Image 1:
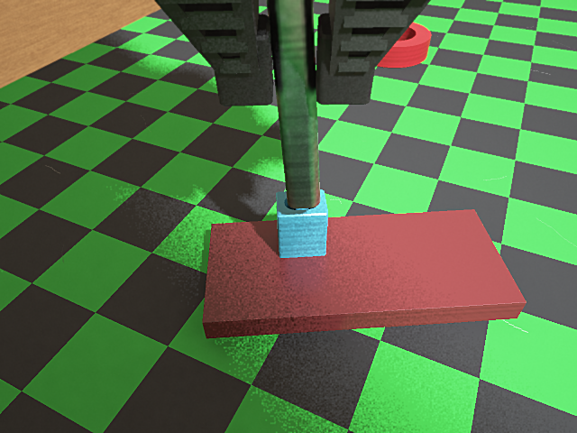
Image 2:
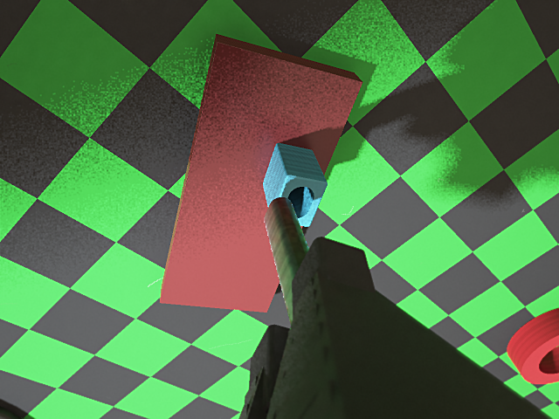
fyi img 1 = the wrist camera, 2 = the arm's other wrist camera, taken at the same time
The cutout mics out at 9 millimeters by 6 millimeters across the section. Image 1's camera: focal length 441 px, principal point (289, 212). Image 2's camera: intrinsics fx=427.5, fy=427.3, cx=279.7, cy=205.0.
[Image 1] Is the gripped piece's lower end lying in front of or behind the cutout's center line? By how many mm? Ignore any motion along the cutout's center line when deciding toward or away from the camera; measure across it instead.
in front, 5.9 mm

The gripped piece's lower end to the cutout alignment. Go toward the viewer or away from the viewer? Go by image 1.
away

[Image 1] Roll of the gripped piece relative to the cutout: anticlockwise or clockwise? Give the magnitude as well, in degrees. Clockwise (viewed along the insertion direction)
clockwise, 4°

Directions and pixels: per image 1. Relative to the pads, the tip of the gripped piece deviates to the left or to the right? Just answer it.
right

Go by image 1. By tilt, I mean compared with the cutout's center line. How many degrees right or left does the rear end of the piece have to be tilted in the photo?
3° right.

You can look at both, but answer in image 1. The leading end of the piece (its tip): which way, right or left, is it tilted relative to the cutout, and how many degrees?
Right, 3°

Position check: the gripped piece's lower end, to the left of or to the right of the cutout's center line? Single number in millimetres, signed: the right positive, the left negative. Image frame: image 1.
0.6

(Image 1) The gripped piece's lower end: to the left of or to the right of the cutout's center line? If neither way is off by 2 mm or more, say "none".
none
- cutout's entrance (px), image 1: (301, 201)
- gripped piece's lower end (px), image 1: (303, 201)
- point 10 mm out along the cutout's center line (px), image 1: (301, 171)
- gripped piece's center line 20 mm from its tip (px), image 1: (298, 130)
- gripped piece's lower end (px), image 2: (278, 213)
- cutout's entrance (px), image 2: (299, 203)
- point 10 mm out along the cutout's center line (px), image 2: (308, 230)
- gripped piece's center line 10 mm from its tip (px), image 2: (286, 240)
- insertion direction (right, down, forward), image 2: [-0.15, -0.57, 0.80]
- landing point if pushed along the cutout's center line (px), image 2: (274, 198)
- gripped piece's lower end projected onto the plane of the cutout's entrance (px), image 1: (303, 217)
